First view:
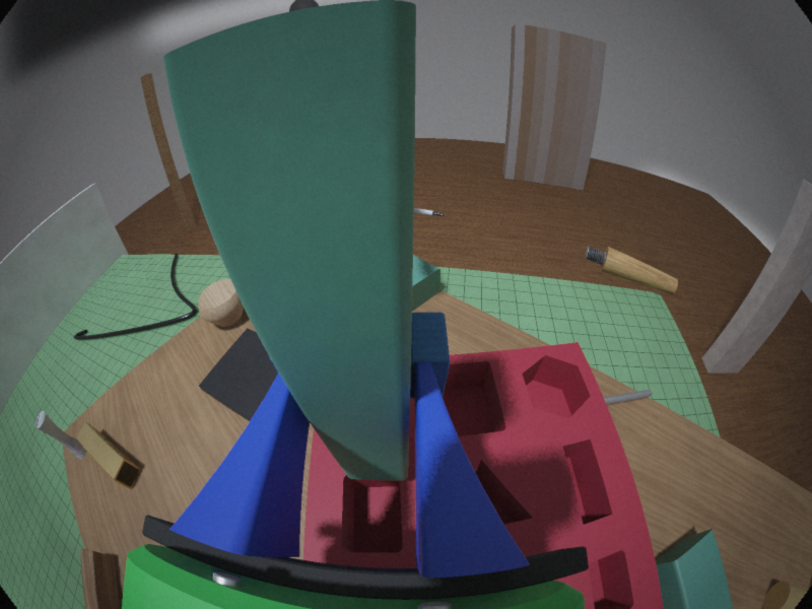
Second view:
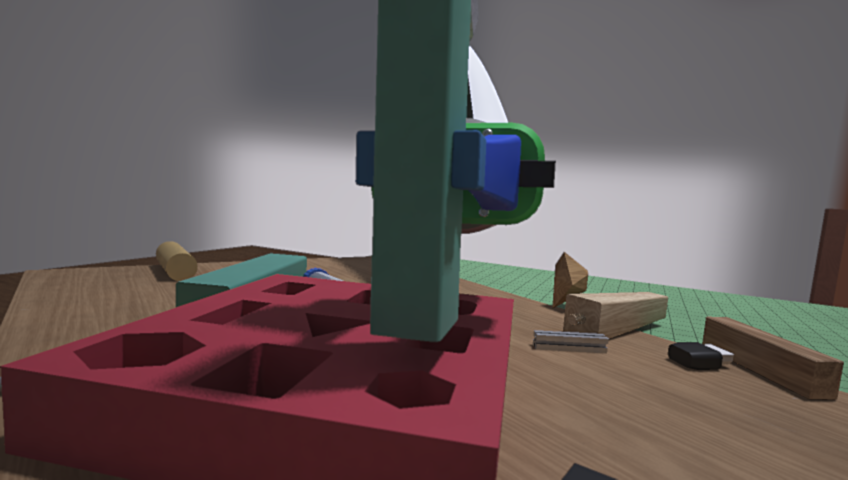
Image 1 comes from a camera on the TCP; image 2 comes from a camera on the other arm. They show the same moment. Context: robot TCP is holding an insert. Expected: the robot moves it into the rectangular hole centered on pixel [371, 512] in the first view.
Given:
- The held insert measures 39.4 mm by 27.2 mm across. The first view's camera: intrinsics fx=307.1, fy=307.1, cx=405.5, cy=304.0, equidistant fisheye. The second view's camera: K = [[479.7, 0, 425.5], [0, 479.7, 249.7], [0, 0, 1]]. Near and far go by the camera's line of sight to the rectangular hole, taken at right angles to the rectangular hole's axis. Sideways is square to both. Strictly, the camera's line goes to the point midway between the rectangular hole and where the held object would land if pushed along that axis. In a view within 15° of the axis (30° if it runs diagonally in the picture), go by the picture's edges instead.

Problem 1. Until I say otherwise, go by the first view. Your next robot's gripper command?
Swing the insert's tail end 3° to the far side, pivoting on its tip. Twist it 3° counterclockwise, as seen from its tail end. Move the insert 18.6 mm left and 27.5 mm to the near side. Then guide it straight in.
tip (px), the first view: [378, 439]
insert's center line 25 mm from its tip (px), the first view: [373, 418]
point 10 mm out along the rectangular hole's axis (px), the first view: [368, 509]
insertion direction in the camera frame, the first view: [0.04, 0.73, 0.68]
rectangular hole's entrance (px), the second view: [441, 336]
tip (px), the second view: [416, 325]
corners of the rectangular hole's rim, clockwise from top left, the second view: [421, 322], [474, 328], [465, 354], [402, 346]
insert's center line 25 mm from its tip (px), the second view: [419, 264]
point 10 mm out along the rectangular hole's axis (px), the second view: [442, 316]
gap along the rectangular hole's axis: 13.9 mm
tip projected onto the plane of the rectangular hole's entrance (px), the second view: [414, 358]
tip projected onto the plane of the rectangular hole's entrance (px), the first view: [381, 449]
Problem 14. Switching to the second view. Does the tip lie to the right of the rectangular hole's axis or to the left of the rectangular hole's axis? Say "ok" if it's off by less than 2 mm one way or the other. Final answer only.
left
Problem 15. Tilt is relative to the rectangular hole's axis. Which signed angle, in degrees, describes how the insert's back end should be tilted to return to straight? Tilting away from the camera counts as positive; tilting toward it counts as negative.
-2°
